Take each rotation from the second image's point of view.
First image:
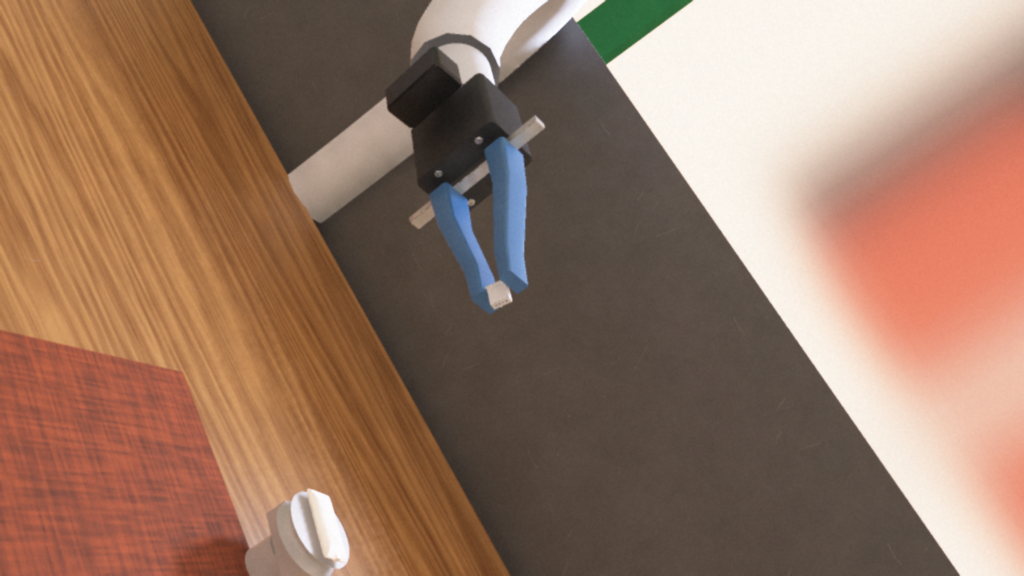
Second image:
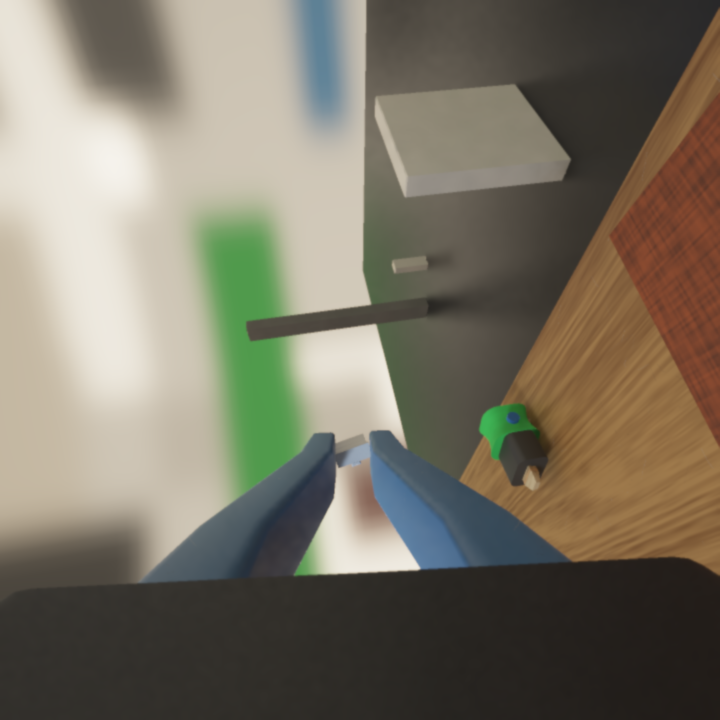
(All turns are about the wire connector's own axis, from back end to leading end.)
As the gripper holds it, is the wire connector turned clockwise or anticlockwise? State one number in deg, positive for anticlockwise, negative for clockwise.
+17
